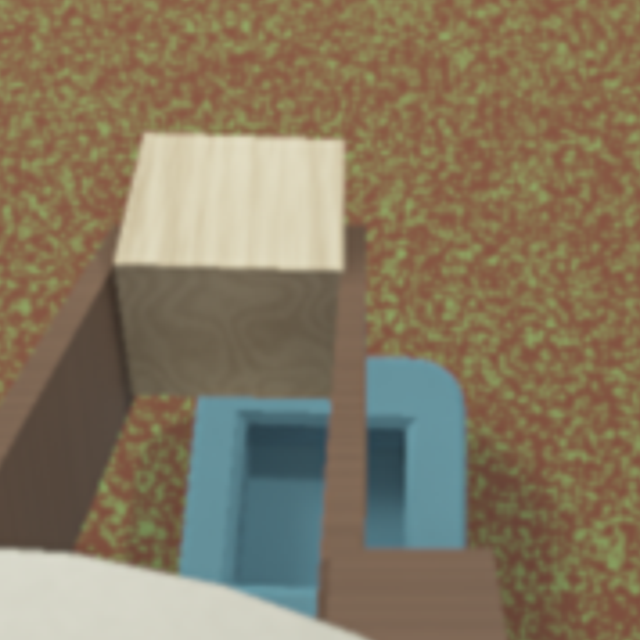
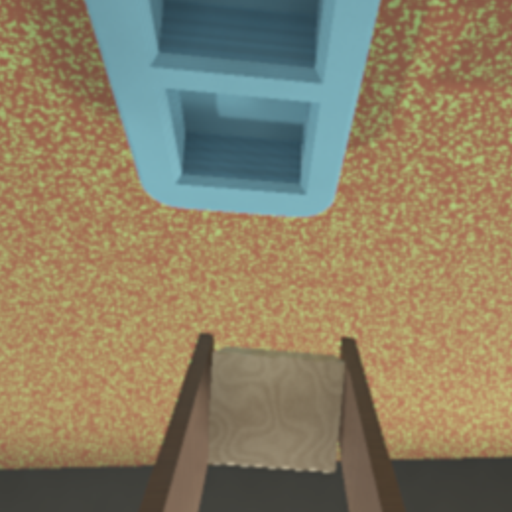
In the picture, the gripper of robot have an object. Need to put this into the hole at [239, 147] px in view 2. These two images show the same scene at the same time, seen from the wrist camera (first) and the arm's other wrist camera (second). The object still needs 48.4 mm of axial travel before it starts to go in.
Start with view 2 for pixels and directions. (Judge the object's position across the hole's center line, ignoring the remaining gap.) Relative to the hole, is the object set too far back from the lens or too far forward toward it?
Too far back from the lens, 14.4 mm.

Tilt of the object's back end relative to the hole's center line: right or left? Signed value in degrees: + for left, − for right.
+1

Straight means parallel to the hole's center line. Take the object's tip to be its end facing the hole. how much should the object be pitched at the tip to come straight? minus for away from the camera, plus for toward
-22°

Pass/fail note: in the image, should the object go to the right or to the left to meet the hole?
To the left

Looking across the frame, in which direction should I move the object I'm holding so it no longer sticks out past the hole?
To the left.

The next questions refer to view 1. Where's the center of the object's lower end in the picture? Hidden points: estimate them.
(242, 327)

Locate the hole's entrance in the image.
(322, 501)

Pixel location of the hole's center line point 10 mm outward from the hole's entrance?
(321, 486)

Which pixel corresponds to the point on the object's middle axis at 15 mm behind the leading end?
(239, 256)

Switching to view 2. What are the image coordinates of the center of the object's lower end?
(280, 353)

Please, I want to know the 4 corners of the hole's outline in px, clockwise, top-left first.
(164, 94), (310, 108), (300, 190), (181, 180)

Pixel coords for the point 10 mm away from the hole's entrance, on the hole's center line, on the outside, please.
(237, 183)

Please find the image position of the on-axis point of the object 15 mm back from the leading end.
(276, 410)

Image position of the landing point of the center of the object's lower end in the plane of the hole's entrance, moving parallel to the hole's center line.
(287, 185)

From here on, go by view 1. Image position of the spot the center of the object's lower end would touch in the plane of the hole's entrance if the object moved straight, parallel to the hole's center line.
(262, 428)

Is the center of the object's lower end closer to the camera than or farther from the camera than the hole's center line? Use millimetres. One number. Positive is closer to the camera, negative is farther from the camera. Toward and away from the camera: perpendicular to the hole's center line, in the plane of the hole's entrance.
-16.8

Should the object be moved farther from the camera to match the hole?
No

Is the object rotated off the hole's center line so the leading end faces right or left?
left

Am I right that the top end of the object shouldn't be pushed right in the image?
Yes
